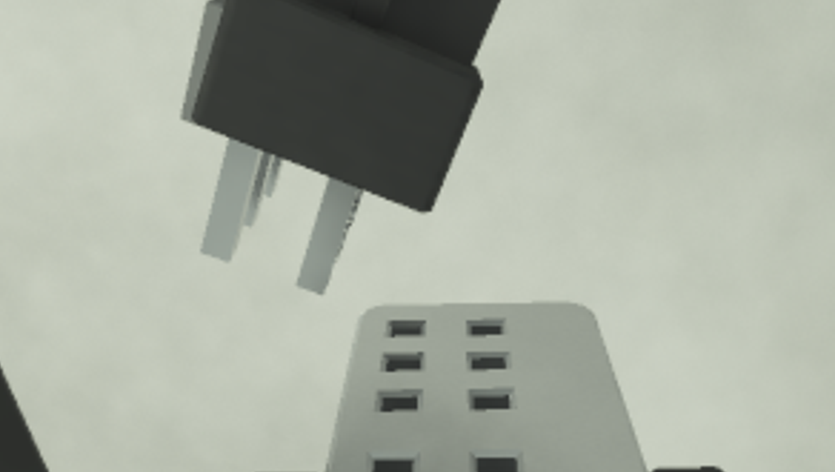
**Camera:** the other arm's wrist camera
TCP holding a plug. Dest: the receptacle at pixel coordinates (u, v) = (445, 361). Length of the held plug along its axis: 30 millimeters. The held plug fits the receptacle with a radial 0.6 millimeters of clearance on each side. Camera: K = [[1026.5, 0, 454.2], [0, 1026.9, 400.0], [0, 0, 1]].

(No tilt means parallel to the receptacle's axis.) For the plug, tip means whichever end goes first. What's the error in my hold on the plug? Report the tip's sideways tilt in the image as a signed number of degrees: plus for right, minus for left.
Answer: -20.2°
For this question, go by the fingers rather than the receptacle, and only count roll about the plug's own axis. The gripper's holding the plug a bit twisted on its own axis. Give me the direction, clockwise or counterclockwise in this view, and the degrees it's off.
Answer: Clockwise, 3.8°
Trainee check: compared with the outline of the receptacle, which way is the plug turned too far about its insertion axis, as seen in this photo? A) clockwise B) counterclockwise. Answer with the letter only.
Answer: A
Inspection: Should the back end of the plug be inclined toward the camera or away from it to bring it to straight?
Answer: The back end should be inclined 6.6° away from the camera.
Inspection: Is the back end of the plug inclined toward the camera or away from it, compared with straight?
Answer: The back end is inclined 6.6° toward the camera.
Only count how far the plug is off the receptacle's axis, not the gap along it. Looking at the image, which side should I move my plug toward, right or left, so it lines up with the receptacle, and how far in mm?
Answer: Right, 20.9 mm
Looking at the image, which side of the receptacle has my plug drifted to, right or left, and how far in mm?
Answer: Left, 20.9 mm
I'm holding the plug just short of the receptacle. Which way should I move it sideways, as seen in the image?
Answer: Right.
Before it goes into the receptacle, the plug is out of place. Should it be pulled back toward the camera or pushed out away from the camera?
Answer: Pulled back
